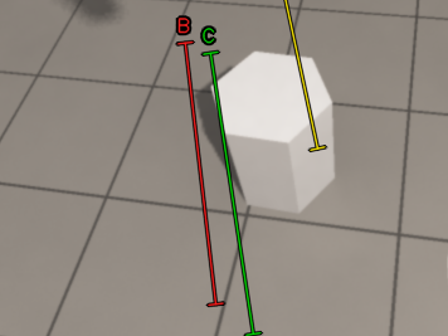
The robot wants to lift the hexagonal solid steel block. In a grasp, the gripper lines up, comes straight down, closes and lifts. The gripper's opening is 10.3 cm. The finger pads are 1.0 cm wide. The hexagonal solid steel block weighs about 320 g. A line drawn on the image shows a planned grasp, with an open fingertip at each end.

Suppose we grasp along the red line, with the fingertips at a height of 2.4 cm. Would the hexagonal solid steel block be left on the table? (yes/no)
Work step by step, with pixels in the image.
Open fingertips: (185, 43) and (215, 304)
Way in: clear.
Between the pads: nothing. They close 0.4 cm to the side of it.
Answer: yes
